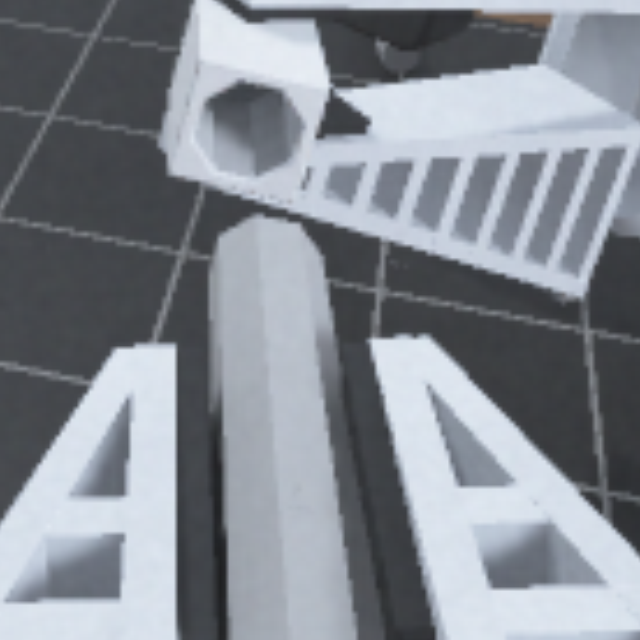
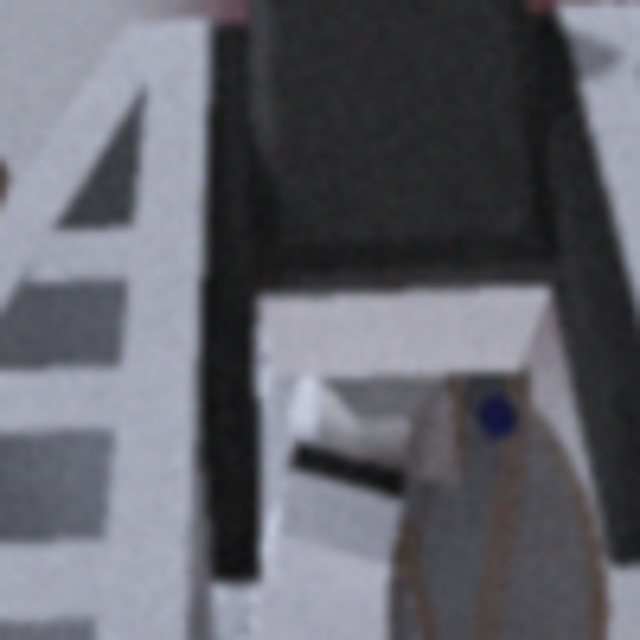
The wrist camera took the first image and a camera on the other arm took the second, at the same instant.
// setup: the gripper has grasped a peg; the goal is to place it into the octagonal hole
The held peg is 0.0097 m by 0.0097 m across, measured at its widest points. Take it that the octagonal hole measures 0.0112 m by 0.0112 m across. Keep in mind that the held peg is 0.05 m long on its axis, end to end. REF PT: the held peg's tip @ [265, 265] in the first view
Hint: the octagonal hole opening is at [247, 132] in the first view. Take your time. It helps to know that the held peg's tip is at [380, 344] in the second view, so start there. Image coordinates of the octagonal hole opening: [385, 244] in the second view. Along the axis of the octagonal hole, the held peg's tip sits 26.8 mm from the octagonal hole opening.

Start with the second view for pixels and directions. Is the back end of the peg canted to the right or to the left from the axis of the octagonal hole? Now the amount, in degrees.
0°
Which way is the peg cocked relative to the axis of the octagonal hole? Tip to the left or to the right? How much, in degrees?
0°
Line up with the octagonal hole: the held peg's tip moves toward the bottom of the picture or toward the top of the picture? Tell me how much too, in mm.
0.5 mm up
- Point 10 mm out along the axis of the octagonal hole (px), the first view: [252, 175]
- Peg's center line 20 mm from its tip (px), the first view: [277, 403]
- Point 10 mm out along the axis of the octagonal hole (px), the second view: [382, 282]
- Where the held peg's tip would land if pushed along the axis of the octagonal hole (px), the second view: [389, 252]
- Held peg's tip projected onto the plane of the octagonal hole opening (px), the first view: [251, 135]
